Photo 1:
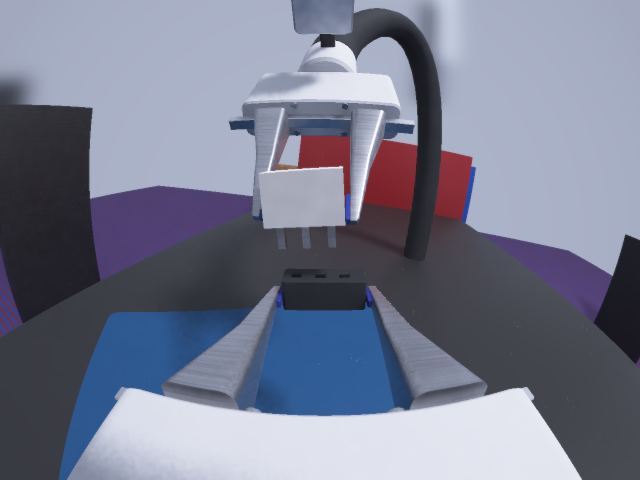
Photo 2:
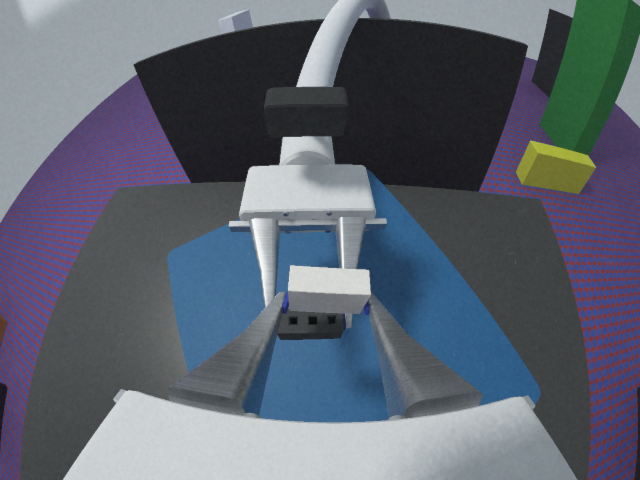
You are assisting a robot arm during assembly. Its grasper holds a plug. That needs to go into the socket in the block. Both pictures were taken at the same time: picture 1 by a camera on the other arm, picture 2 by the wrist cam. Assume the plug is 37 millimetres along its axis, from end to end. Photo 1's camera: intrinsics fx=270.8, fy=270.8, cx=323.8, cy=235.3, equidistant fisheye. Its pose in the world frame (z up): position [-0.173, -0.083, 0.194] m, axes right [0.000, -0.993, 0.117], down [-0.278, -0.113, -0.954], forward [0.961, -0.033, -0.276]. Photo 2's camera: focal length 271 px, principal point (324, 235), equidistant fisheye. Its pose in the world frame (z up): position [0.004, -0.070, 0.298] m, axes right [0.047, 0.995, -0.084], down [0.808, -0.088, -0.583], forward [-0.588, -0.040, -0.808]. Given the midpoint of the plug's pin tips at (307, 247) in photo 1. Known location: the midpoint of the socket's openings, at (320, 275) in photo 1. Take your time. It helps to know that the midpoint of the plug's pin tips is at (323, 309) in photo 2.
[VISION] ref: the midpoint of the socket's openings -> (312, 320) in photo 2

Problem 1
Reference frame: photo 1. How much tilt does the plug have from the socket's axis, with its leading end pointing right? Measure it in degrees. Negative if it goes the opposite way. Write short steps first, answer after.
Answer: Leading end at (307, 247)
30 mm back along its center line: (302, 184)
If it were straight, that would be at (306, 184)
The difference has a component of 3.6 px left
At about 2.2 px/mm, that's 3.6 / 2.2 = 1.6 mm
Its rear end leans asin(1.6 / 30) = 3° that way, so its leading end points right
Answer: 3

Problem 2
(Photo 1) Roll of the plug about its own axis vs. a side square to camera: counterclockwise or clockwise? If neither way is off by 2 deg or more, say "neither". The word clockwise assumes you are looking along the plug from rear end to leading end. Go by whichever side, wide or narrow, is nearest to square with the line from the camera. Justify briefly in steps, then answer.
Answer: Across its leading end, its midline runs from (279, 247) to (336, 246)
Square to the camera, that would run from (278, 249) to (335, 244)
So it's rolled about 9° clockwise
Answer: Clockwise

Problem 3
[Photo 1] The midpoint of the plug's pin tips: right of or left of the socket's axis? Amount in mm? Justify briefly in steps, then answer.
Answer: Leading end at (307, 247), socket at (320, 275)
Gap along the axis ≈ 15.4 mm
Pushed straight in, it lands at (308, 276)
Its miss has a component of 12.1 px left
Scale that way ≈ 2.0 px/mm
Offset = 12.1 / 2.0 = 6.0 mm
Answer: Left, 6.0 mm

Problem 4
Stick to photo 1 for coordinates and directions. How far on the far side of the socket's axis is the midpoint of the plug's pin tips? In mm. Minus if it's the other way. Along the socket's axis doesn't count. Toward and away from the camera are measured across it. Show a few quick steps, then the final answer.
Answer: Photo 1: leading end at (307, 247), socket at (320, 275)
Photo 2: leading end at (323, 309), socket at (312, 320)
Let g be the gap along the axis, d the offset away from photo 1's camera, and s the offset to the right in photo 1
s ≈ -6.0 mm
In photo 1 it looks 13.4 mm out along the axis: 0.91 g + 0.41 d + 0.01 s = 13.4
In photo 2 it looks 6.4 mm out along the axis: 0.31 g - 0.95 d - 0.06 s = 6.4
Solving: g = 15.4 mm, d = -1.3 mm
Answer: -1.3
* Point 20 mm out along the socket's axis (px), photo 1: (319, 237)
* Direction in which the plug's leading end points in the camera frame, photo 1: [0.05, 0.96, 0.28]
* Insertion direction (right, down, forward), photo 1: [0.00, 0.96, 0.28]
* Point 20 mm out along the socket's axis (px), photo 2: (312, 309)
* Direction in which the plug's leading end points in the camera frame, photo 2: [-0.09, 0.59, 0.80]
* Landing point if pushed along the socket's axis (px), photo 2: (322, 317)

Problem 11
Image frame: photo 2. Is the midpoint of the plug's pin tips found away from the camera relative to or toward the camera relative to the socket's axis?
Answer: Away

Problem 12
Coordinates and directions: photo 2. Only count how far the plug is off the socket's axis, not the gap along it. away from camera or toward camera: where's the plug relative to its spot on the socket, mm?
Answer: away from camera, 2.0 mm
